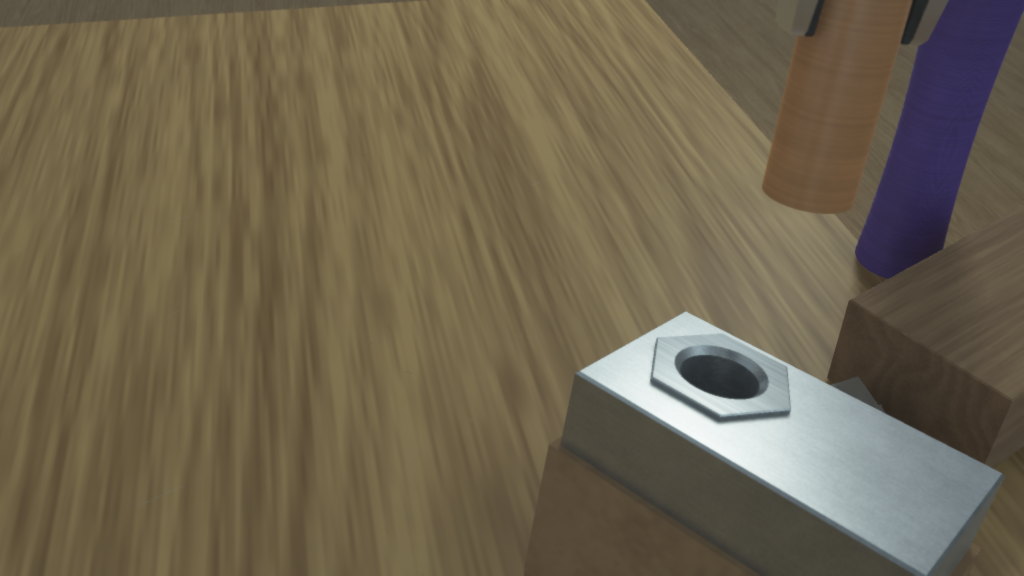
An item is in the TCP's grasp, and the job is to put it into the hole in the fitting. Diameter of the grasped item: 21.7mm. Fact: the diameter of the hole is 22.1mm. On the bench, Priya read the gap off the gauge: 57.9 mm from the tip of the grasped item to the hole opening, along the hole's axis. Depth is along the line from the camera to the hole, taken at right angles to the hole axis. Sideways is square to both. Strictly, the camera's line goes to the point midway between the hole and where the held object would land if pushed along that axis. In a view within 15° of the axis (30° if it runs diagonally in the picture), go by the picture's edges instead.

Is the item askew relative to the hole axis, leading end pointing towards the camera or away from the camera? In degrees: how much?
1° away
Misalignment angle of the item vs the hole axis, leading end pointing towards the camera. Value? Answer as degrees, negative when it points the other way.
-1
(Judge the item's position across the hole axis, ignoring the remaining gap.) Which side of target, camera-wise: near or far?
Near.
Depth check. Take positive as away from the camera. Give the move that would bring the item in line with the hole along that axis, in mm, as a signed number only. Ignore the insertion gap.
+6.3
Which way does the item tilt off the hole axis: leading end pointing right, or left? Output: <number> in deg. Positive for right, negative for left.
3
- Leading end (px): [807, 194]
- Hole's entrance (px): [721, 371]
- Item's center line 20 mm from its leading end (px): [828, 114]
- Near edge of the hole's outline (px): [714, 391]
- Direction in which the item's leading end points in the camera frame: [-0.09, 0.87, 0.49]
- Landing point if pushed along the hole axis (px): [745, 391]
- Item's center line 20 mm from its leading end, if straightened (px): [832, 114]
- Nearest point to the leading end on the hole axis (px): [778, 177]
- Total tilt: 3°
